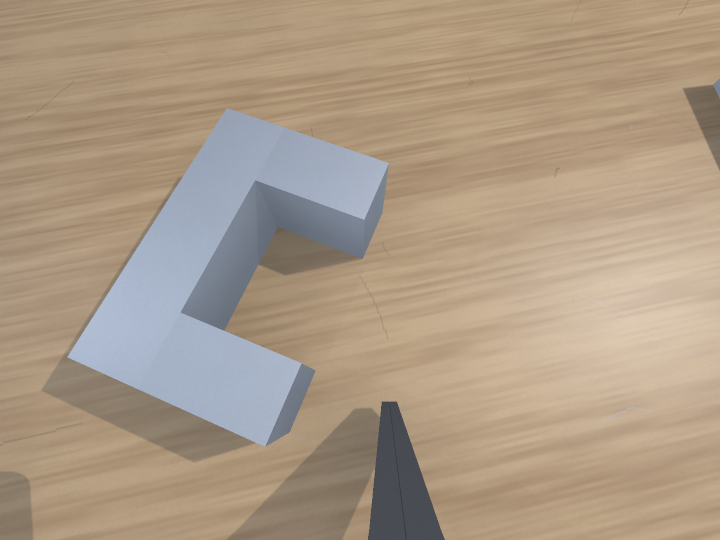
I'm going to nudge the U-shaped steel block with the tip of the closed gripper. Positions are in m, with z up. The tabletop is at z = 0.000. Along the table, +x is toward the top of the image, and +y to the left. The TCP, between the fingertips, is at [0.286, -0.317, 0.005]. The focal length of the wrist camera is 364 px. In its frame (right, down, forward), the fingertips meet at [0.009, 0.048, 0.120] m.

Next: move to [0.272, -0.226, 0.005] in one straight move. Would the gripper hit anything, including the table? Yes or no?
Yes

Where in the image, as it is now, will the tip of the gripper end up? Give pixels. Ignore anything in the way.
[101, 462]

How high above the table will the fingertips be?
0.005 m
